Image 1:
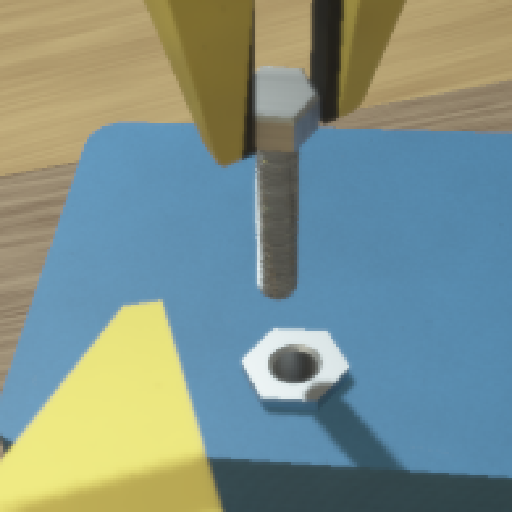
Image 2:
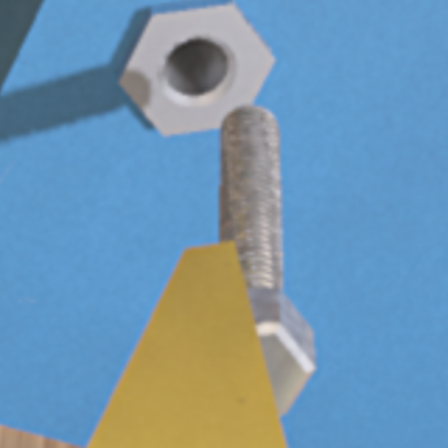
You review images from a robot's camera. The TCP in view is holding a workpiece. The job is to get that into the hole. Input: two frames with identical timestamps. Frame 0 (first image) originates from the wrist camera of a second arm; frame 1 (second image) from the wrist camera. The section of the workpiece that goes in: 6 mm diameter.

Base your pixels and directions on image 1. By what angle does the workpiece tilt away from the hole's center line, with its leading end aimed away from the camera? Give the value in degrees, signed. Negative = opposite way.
11
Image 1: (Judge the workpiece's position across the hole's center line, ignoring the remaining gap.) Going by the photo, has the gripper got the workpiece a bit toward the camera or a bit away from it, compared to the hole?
A bit away from the camera, 2.4 mm.
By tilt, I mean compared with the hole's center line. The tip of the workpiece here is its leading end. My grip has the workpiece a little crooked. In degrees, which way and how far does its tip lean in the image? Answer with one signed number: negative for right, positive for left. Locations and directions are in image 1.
3°
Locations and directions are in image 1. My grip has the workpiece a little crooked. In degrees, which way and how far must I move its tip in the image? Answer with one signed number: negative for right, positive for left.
-3°
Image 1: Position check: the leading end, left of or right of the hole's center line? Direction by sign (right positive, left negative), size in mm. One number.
-1.8
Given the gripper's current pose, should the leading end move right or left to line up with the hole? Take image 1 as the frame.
right
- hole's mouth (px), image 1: [294, 363]
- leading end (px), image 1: [277, 285]
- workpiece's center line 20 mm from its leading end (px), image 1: [277, 200]
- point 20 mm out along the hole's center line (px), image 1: [288, 269]
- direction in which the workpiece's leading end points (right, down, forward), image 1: [0.04, 0.52, 0.85]
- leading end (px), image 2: [249, 128]
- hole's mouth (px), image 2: [197, 71]
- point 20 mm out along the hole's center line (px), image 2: [232, 165]
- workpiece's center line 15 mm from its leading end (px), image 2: [249, 206]
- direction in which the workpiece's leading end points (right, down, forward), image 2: [0.00, -0.49, 0.87]
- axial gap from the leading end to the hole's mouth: 14.8 mm
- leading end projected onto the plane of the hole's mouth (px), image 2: [223, 60]
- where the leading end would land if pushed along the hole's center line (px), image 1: [282, 353]
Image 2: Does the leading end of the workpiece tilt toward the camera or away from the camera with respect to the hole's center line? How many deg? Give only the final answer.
4 deg away
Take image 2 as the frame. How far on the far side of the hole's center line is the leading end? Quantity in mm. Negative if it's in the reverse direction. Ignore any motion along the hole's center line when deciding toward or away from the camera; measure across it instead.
-0.1
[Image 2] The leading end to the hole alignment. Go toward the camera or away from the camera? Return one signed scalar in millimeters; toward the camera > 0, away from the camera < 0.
-0.1
